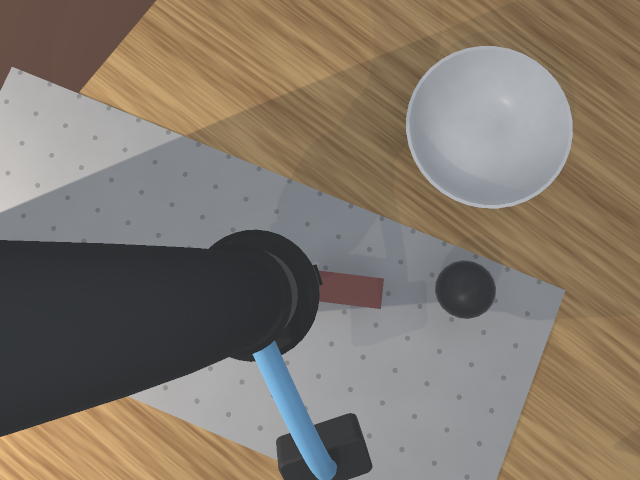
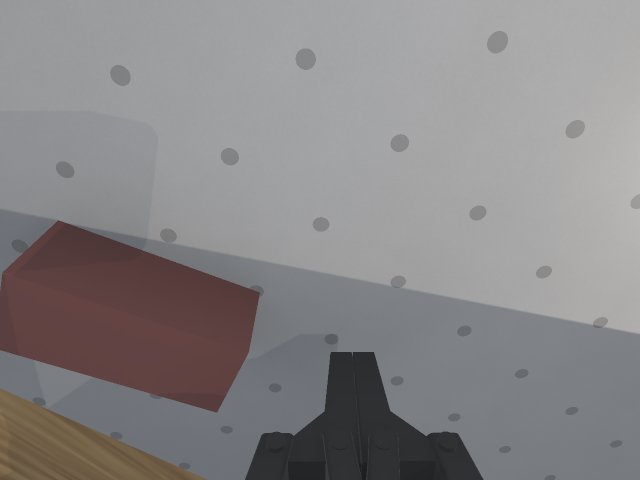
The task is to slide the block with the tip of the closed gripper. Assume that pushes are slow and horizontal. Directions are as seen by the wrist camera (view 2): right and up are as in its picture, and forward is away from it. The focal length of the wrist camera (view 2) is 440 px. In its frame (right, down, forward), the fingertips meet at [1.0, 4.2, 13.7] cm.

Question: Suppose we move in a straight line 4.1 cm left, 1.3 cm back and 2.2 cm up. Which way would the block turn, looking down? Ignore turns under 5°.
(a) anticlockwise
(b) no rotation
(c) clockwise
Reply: a

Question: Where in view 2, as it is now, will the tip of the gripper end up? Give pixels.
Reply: [208, 309]

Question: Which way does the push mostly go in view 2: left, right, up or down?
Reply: left

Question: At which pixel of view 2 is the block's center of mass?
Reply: [138, 317]

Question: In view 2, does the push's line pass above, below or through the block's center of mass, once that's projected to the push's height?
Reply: Above it
